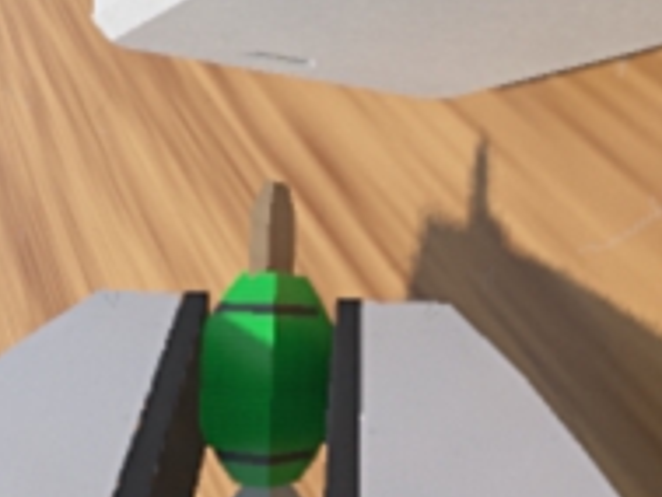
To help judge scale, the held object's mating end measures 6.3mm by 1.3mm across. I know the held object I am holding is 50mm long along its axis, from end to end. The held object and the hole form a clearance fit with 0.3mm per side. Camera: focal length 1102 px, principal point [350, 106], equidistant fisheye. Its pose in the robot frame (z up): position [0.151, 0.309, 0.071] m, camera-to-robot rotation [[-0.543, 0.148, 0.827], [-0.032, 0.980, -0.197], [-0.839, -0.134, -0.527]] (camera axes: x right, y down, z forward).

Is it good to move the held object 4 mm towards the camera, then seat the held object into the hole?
Not yet. Roll the held object 30° counterclockwise, as seen from its tail end. Then make that move, and push it straight in.
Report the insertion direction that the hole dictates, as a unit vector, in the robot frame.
[0.00, -1.00, 0.00]
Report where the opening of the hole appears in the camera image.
[278, 59]
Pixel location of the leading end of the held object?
[278, 182]
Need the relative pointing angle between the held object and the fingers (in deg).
62
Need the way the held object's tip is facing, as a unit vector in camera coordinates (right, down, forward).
[0.03, -0.98, 0.20]
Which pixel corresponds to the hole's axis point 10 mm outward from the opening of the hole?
[273, 178]
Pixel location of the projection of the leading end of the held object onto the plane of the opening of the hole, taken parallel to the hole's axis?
[283, 70]
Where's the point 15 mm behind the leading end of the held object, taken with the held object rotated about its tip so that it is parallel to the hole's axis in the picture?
[271, 358]
